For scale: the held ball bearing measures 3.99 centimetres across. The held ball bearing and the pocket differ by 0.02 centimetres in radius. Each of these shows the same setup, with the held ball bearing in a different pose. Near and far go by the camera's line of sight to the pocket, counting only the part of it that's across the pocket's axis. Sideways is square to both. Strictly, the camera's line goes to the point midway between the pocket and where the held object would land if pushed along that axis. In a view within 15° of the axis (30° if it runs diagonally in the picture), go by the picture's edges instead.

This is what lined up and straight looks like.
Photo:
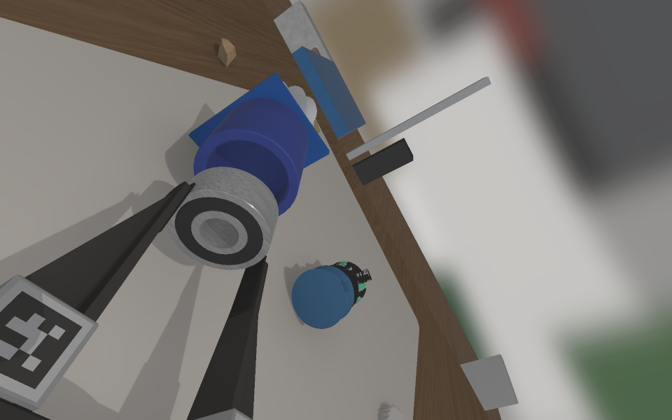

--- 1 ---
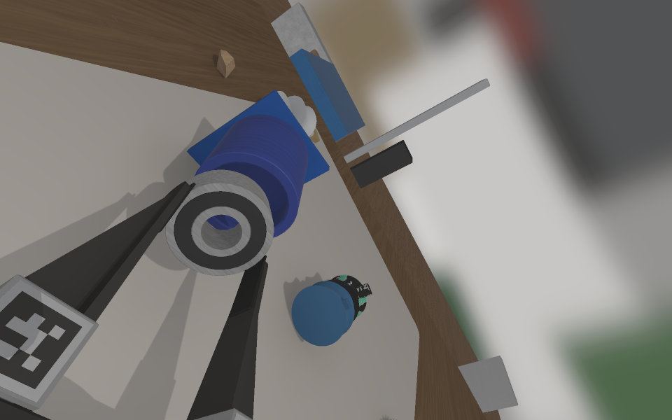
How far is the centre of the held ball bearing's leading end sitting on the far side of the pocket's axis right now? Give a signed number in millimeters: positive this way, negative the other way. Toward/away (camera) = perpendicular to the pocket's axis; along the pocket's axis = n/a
-1.8

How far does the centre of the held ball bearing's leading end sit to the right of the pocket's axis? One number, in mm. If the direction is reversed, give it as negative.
-6.2
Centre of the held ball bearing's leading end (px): (223, 214)
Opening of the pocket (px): (245, 201)

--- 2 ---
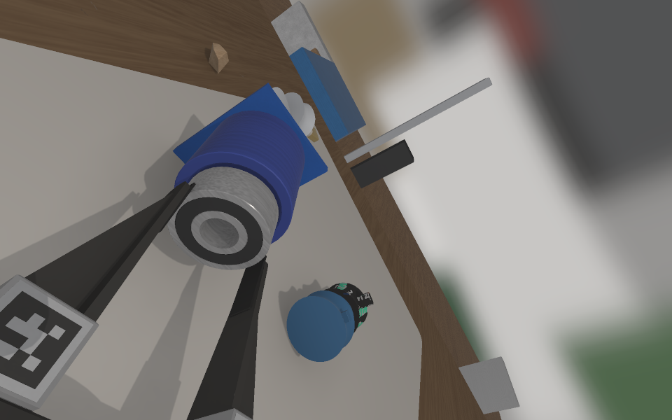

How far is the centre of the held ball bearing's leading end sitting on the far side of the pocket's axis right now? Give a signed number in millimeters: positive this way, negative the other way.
-0.1

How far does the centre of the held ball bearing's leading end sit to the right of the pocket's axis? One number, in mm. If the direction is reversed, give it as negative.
-0.1
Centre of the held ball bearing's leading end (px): (232, 208)
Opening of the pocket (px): (233, 206)

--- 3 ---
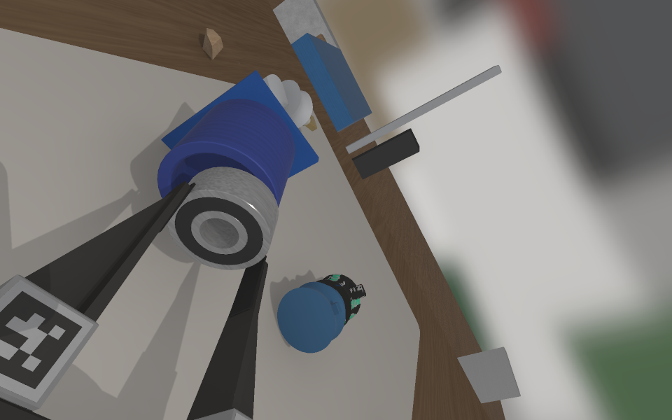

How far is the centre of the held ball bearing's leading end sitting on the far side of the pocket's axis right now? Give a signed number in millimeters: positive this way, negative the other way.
0.5

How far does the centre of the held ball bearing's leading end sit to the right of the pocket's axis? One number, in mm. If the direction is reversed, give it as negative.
7.3
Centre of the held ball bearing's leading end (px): (232, 208)
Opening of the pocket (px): (218, 197)

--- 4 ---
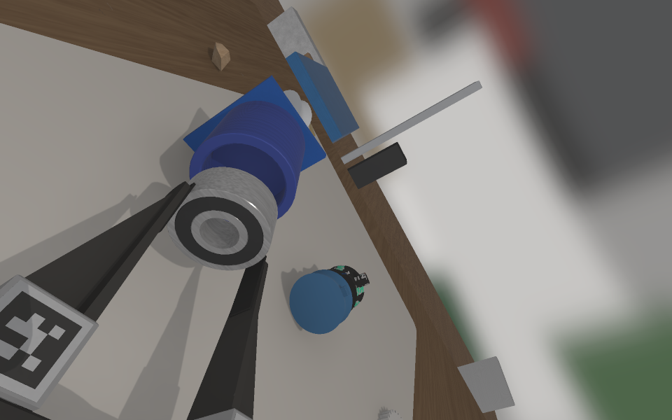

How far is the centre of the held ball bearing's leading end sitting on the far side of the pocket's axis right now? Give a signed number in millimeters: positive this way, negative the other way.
0.0

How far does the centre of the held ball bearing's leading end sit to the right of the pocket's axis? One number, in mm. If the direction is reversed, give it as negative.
0.0
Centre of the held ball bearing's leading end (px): (231, 208)
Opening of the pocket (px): (243, 184)

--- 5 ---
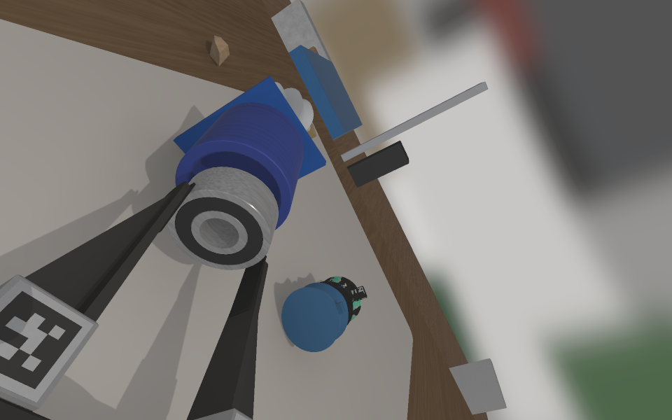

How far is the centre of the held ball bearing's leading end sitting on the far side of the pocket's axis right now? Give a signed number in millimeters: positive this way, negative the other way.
1.6

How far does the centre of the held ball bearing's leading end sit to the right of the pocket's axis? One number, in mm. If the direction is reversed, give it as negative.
2.0
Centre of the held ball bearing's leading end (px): (232, 208)
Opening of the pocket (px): (233, 194)

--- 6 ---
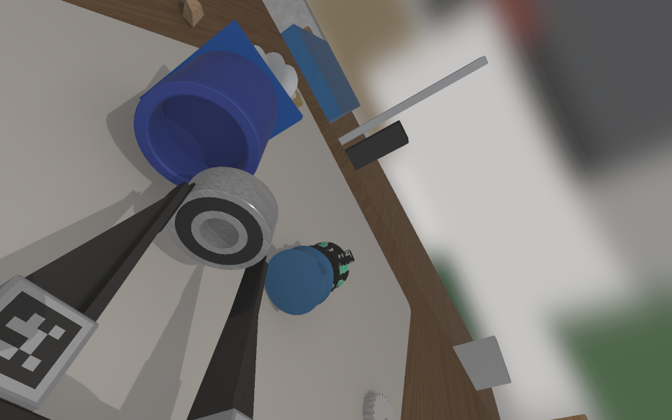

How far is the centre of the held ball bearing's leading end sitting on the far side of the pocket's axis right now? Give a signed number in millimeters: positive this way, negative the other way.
11.5

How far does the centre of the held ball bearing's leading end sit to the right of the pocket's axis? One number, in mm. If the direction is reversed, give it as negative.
24.3
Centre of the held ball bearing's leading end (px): (232, 208)
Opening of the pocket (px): (198, 144)
